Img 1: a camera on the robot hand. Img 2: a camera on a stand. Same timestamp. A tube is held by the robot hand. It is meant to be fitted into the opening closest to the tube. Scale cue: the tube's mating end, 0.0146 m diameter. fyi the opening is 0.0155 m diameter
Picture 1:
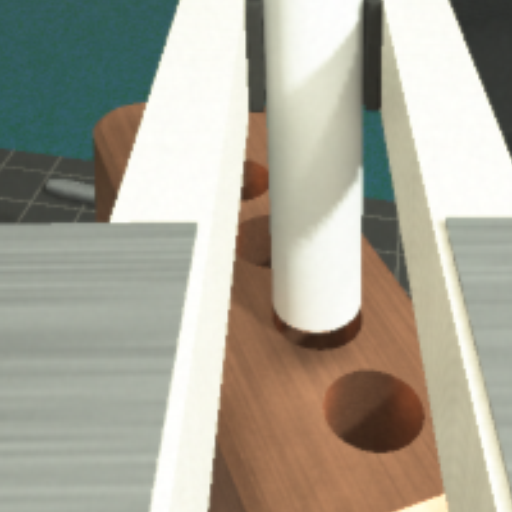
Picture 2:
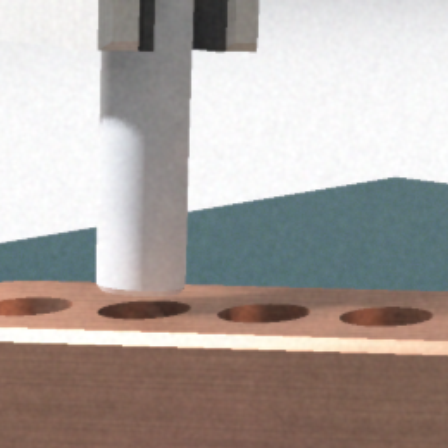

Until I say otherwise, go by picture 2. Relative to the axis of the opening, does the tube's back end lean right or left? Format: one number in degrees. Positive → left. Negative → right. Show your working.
Lower end at x=140, y=290
30 mm back along its center line: x=145, y=107
If it were straight, that would be at x=128, y=108
The difference has a component of 16.4 px right
At about 6.22 px/mm, that's 16.4 / 6.22 = 2.6 mm
Its back end leans asin(2.6 / 30) = 5° that way, so its lower end points left
So: -5
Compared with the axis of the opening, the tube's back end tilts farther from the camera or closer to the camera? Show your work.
If it were straight, the tube would be seen about 79° from end-on
It's seen about 81° from end-on
Its back end leans 81 - 79 = 2° farther from the camera, so its lower end points closer to the camera
So: Farther
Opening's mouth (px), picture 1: x=317, y=315
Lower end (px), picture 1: x=316, y=305
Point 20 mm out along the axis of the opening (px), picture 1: x=327, y=221
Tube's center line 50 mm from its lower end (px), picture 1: x=313, y=33
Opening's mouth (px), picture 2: x=144, y=309
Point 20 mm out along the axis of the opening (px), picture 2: x=136, y=189
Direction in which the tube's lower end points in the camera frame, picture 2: [-0.07, 0.97, 0.24]
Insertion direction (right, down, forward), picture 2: [0.01, 0.96, 0.29]
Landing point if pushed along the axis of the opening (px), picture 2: x=141, y=308
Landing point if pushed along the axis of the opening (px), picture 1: x=315, y=319
